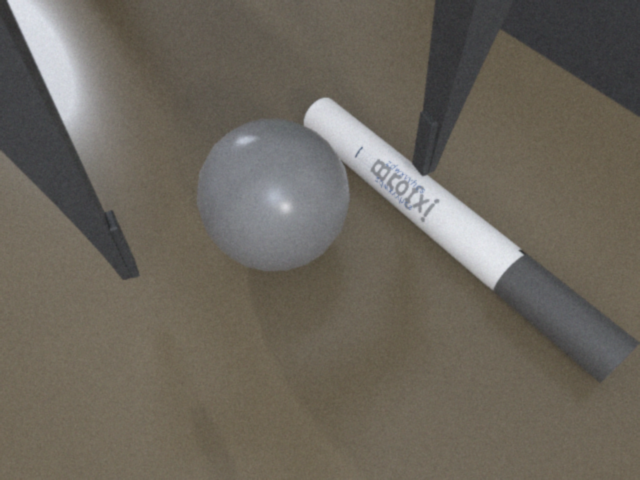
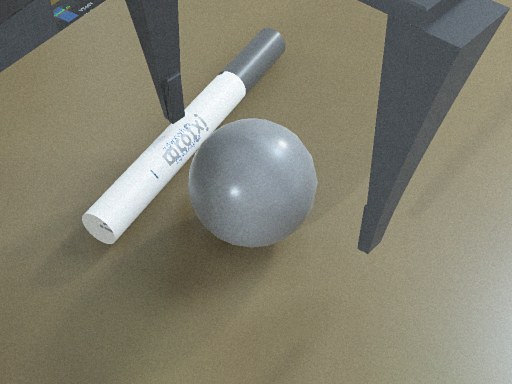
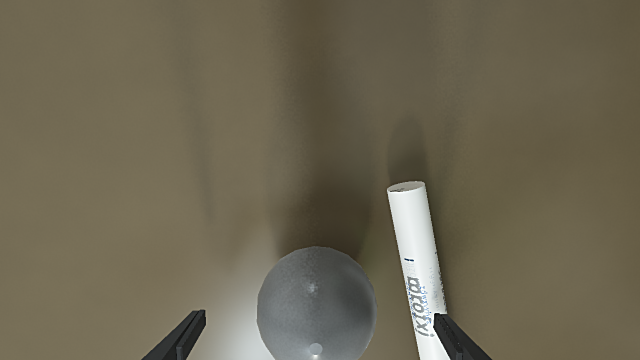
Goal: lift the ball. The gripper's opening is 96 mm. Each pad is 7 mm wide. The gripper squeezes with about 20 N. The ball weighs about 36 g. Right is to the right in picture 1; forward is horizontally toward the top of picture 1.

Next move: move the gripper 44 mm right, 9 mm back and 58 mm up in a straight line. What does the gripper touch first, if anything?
Nothing
